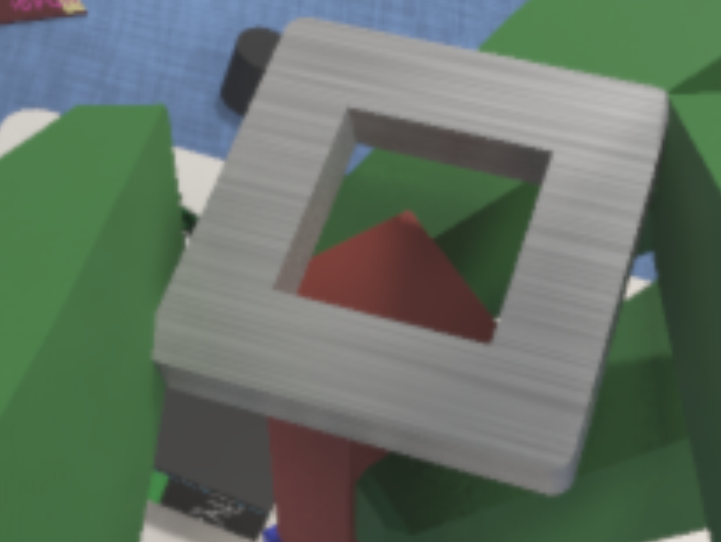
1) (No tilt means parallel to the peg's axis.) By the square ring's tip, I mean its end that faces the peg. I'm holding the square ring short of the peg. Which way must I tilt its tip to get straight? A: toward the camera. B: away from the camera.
A

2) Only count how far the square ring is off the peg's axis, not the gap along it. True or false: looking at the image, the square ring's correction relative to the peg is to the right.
False

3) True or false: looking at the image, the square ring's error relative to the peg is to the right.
True

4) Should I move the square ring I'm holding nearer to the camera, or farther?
I should move it nearer.

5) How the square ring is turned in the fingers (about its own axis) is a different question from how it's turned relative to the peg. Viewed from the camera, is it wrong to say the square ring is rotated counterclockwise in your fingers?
Yes

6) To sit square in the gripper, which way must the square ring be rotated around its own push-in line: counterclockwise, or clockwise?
It must be rotated counterclockwise, by 19 degrees.

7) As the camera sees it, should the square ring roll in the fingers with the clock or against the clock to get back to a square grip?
against the clock

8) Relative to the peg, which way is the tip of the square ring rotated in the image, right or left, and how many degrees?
Right, 8 degrees

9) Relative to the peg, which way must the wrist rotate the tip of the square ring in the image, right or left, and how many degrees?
Left, 8 degrees

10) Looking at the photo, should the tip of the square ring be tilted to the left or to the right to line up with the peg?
To the left.
